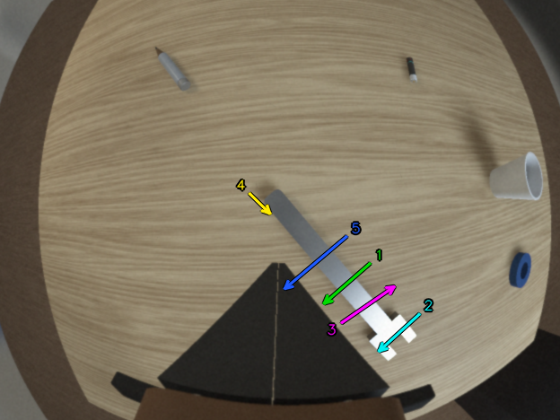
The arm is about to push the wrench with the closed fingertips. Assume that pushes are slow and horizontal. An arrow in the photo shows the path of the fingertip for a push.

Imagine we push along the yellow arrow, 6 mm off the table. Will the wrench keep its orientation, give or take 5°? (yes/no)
yes
